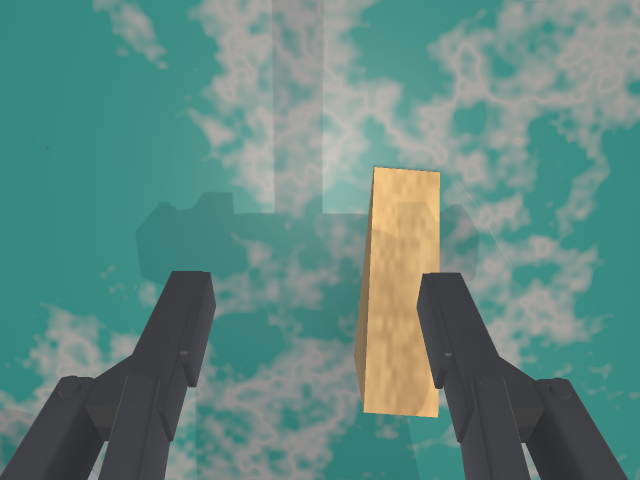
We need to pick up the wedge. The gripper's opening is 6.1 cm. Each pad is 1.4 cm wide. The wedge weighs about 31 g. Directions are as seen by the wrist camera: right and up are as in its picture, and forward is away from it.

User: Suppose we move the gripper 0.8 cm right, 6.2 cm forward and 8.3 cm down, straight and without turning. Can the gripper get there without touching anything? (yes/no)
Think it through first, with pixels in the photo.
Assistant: Path of the gripper's tip: (316, 289) to (335, 468)
Height above the table: 5.8 cm to 1.6 cm
After 4.0 cm, a finger hits the wedge at (418, 387).
Answer: no

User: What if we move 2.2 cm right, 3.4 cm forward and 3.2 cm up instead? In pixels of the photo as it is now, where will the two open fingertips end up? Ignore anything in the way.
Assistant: (293, 193) and (458, 194)

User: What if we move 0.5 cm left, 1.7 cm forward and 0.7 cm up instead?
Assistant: (211, 261) and (394, 262)

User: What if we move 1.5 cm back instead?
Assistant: (200, 294) and (431, 296)
